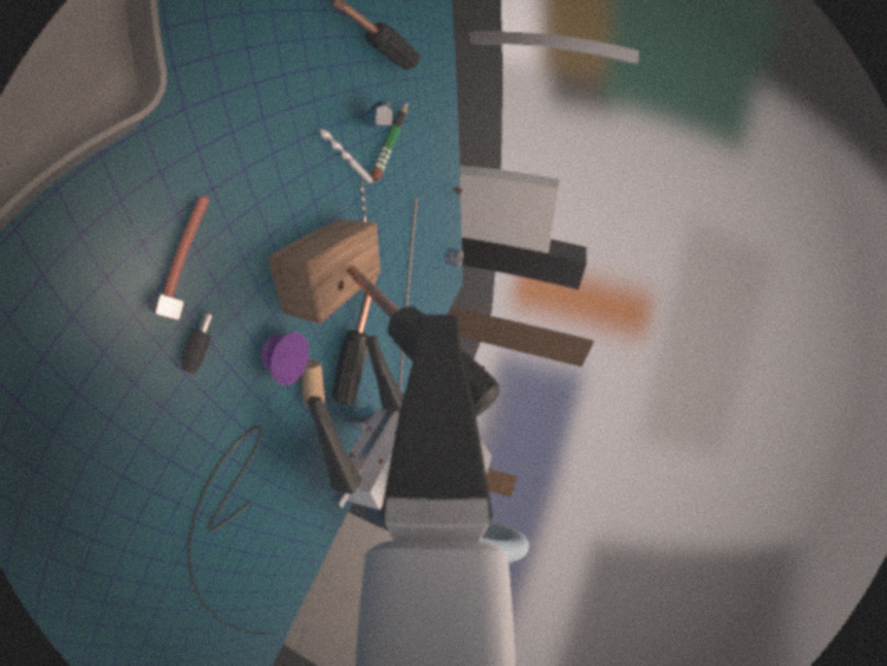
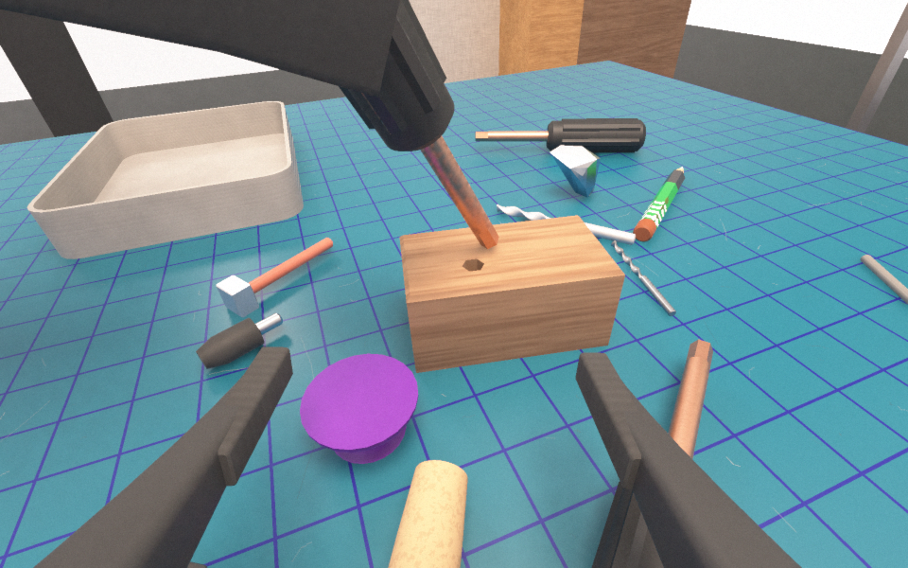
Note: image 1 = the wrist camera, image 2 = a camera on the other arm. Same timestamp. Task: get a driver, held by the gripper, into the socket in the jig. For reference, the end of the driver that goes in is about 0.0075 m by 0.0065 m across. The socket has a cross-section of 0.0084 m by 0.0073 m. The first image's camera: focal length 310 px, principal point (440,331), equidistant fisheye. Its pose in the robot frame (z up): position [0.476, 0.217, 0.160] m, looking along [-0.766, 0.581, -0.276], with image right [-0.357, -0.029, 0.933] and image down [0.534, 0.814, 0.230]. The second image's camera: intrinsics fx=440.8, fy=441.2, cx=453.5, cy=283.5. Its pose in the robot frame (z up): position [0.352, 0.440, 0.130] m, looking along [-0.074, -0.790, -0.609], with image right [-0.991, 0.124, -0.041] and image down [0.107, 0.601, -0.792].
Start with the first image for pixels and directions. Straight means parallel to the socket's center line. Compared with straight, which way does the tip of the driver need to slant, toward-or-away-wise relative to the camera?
Toward the camera
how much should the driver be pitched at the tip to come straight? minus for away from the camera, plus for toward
+15°
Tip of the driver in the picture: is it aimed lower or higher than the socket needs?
higher
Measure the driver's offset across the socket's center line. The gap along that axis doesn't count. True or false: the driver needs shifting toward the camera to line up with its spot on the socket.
True
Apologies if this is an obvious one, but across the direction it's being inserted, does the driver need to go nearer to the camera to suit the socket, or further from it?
nearer
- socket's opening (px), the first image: (341,285)
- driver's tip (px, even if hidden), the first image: (350,269)
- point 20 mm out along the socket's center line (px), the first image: (365,290)
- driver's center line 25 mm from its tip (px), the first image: (370,289)
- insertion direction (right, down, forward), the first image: [-0.93, -0.23, 0.28]
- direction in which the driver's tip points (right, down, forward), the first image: [-0.67, -0.62, 0.41]
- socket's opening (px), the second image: (473,265)
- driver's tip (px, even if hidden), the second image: (490,241)
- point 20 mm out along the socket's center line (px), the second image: (472,216)
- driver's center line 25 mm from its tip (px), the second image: (464,198)
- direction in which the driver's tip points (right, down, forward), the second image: [0.41, 0.51, 0.76]
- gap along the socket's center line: 4 mm
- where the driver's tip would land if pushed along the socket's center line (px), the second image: (490,249)
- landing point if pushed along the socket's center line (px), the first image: (346,268)
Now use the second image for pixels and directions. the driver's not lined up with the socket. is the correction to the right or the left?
to the left
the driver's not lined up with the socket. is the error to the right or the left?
to the right
